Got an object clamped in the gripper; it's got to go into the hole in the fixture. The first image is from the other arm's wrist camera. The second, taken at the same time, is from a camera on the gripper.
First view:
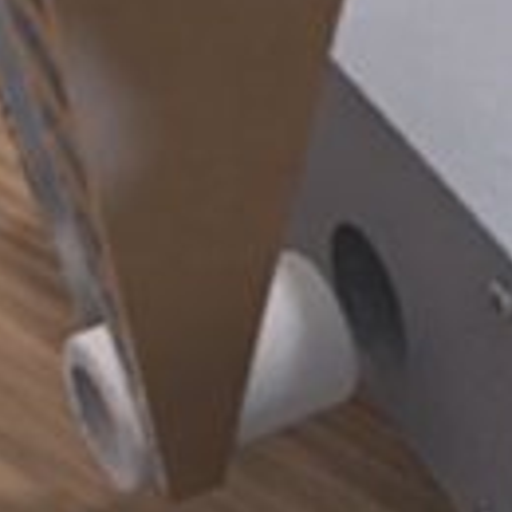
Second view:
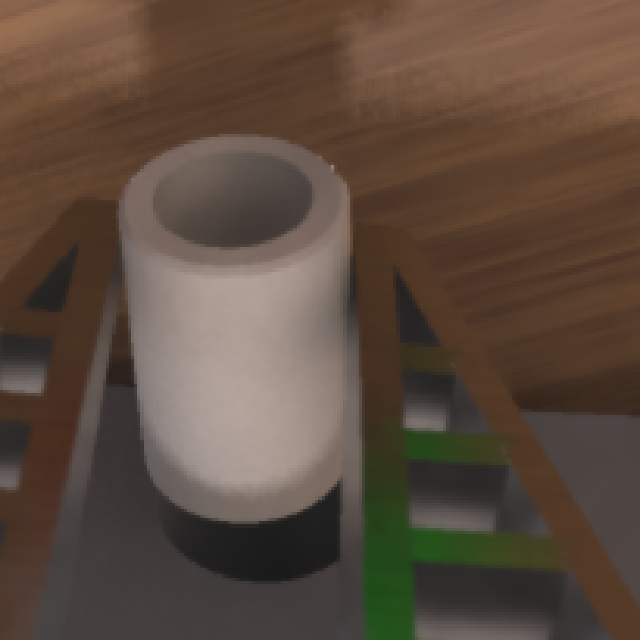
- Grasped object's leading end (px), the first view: (313, 326)
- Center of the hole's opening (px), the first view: (367, 299)
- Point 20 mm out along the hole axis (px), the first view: (211, 357)
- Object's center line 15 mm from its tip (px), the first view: (198, 374)
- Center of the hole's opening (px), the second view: (261, 504)
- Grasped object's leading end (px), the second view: (247, 446)
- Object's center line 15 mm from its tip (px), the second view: (240, 319)
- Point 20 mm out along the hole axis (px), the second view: (274, 338)
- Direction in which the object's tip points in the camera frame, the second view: [0.09, 0.81, 0.57]
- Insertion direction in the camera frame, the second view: [0.01, 0.83, 0.56]
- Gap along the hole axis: 7.9 mm
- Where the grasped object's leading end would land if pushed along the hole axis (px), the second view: (242, 508)
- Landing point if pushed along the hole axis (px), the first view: (374, 304)

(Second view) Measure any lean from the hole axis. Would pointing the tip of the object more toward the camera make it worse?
No

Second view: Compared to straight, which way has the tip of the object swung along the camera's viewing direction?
Away from the camera

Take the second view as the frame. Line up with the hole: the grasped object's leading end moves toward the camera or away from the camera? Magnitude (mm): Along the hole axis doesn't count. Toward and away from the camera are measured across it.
0.7 mm away

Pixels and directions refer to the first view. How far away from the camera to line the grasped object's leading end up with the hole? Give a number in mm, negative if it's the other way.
1.6

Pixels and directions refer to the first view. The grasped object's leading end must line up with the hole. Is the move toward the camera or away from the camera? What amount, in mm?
1.6 mm away

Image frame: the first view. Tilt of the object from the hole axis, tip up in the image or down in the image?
Up

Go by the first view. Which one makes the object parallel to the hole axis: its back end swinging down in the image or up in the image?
Up
